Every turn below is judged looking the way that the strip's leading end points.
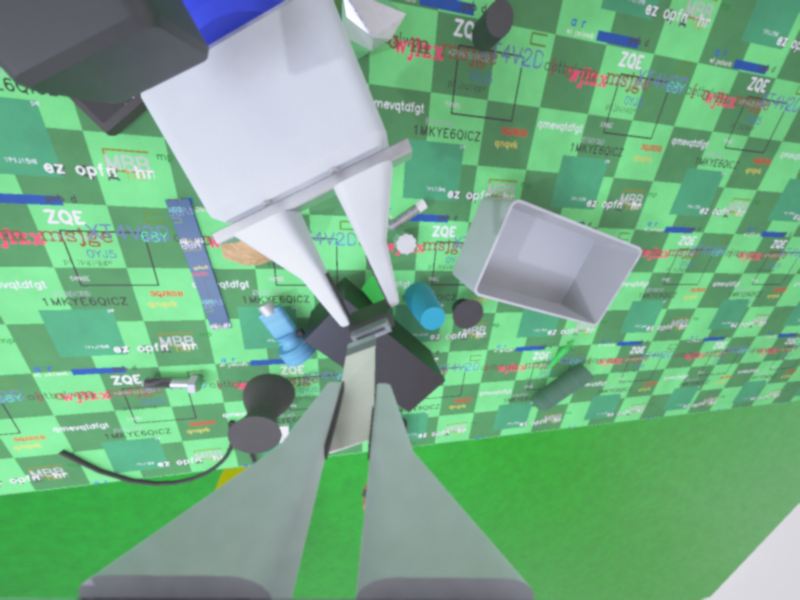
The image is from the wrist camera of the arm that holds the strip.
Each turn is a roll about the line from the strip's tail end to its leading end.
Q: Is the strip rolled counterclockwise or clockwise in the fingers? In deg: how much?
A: counterclockwise, 25 deg

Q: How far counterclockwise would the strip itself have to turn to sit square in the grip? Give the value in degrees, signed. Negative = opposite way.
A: -25

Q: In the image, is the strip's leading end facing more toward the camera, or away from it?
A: away
